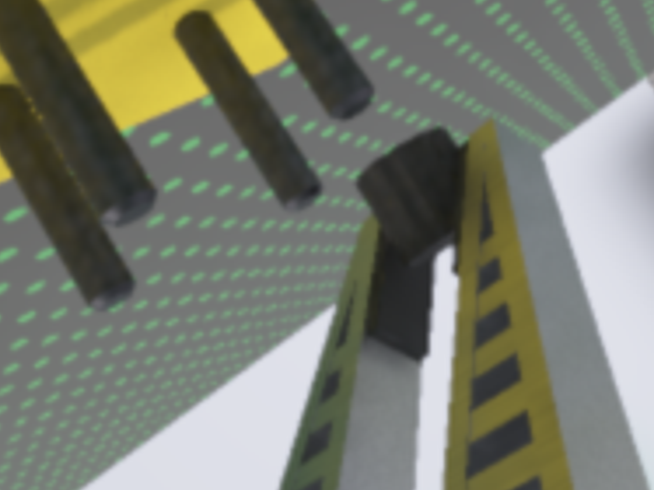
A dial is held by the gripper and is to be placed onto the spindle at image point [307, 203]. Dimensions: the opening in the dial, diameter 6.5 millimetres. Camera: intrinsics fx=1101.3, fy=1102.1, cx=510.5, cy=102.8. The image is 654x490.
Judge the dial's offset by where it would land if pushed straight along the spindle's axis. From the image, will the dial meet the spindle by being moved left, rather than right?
Yes
